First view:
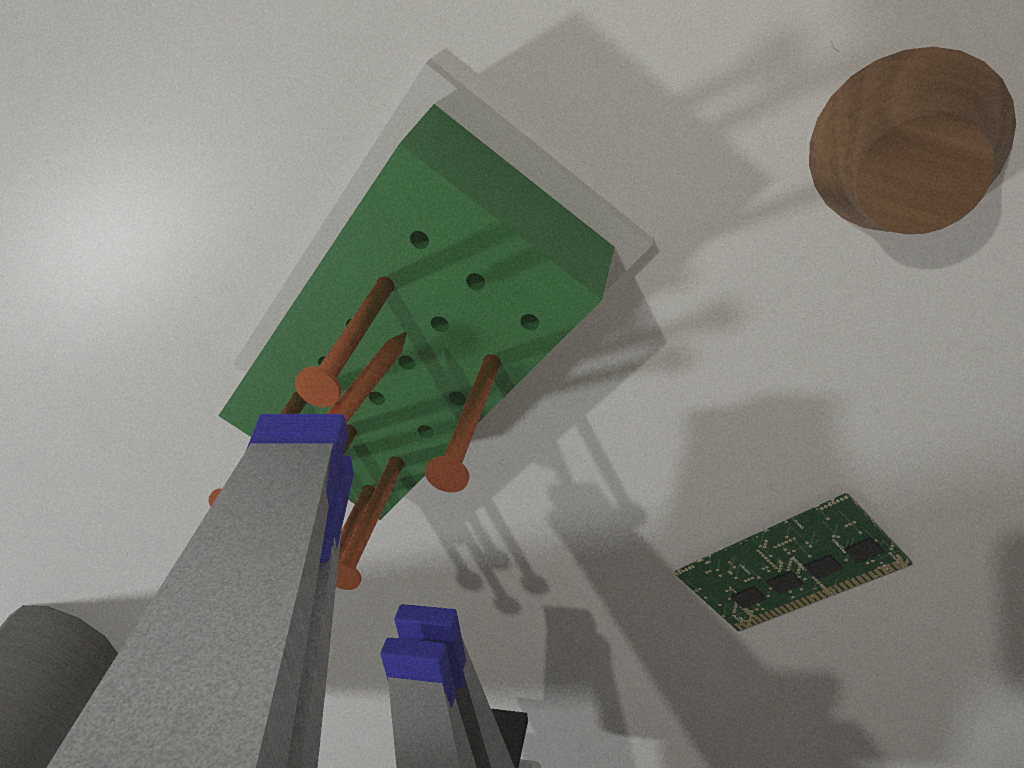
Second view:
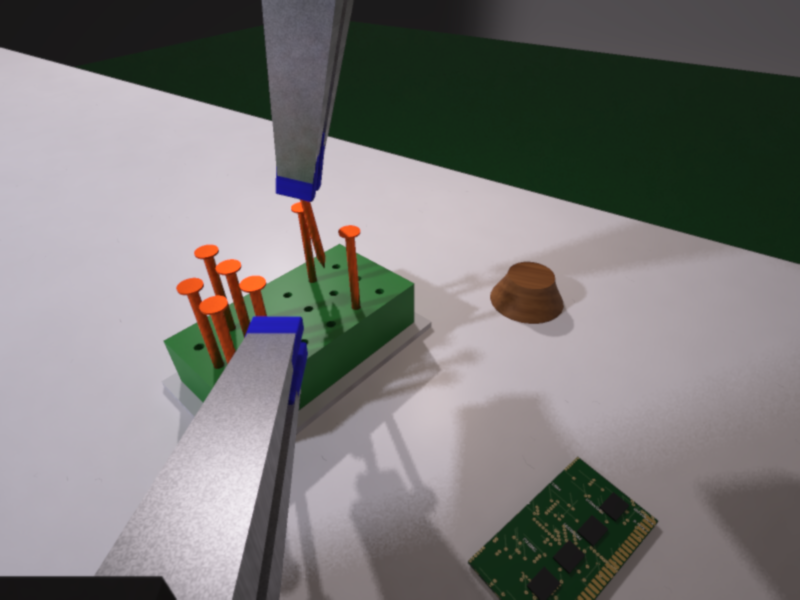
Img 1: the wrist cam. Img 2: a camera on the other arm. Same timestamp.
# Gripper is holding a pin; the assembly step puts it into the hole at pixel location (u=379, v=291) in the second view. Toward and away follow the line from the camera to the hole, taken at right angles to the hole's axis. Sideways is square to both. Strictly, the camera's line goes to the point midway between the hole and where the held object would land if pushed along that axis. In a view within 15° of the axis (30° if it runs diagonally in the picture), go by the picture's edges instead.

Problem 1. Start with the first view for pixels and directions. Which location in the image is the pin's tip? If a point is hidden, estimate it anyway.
(405, 332)
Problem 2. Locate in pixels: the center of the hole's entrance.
(529, 322)
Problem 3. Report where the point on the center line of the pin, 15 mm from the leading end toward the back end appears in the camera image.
(376, 368)
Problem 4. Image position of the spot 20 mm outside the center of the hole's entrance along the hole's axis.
(512, 370)
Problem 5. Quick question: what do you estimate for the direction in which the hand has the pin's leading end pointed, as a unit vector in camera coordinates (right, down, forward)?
[0.32, -0.57, 0.75]
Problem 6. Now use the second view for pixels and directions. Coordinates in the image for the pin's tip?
(324, 267)
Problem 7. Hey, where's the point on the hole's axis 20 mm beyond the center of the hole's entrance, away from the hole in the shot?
(378, 258)
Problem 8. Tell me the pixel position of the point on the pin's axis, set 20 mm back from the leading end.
(314, 232)
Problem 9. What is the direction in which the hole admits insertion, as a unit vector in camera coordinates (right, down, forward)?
[0.01, 0.77, 0.63]
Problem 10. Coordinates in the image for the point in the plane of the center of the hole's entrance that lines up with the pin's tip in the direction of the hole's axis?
(326, 287)
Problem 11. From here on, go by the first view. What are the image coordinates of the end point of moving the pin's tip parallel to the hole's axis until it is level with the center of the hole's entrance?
(420, 306)
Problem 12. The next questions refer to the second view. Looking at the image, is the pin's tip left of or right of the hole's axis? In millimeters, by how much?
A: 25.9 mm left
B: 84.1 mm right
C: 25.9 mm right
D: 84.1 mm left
A
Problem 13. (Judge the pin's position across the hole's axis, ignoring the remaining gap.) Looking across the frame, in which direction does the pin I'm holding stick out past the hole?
To the left.
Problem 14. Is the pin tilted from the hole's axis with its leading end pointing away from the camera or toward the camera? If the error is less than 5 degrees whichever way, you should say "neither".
neither
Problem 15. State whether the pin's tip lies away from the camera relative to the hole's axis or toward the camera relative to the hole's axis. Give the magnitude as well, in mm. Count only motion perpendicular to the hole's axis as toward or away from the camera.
7.4 mm away
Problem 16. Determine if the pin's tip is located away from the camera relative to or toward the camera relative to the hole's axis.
Away
